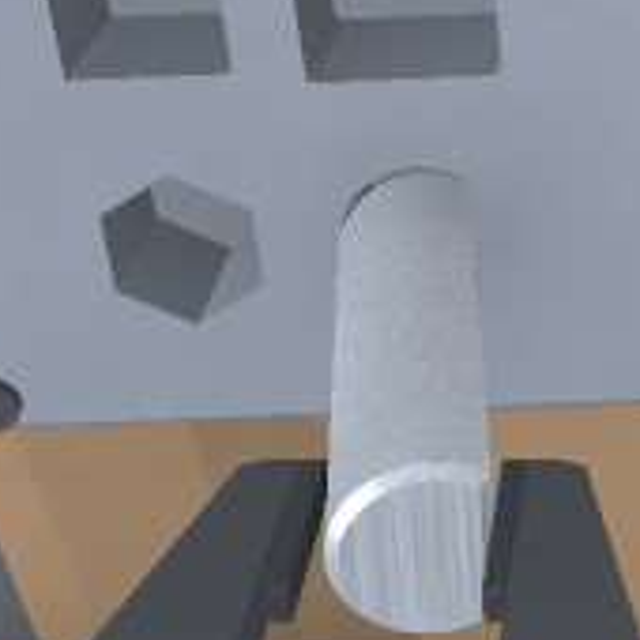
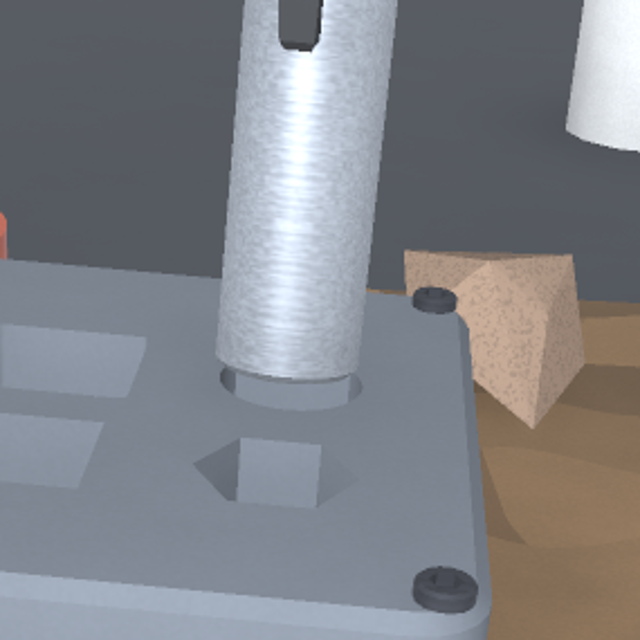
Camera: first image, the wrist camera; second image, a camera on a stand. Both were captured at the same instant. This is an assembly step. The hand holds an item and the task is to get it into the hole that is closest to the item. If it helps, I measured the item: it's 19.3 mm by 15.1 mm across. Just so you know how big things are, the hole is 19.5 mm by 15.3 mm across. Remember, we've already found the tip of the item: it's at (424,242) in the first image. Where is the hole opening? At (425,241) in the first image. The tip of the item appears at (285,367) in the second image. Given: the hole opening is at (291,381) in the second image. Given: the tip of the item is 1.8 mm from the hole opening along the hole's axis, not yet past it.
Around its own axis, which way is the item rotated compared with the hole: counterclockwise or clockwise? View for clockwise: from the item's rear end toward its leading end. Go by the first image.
Clockwise
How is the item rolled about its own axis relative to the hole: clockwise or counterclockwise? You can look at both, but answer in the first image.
Clockwise
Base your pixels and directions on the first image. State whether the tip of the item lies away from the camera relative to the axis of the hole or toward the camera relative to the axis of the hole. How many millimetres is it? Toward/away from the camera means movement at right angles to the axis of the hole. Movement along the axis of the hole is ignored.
Toward, 0.9 mm
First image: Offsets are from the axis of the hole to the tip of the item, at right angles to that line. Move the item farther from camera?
Yes
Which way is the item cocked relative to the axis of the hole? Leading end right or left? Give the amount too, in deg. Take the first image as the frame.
Left, 8 degrees
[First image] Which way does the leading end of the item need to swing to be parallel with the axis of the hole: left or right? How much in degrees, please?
Right, 8 degrees
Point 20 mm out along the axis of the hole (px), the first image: (400,336)
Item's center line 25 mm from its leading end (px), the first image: (428,364)
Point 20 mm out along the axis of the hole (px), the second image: (302,239)
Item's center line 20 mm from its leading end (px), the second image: (300,220)
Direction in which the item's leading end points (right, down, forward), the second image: [-0.09, 0.94, 0.32]
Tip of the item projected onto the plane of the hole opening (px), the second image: (285,379)
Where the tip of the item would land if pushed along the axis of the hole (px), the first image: (426,234)
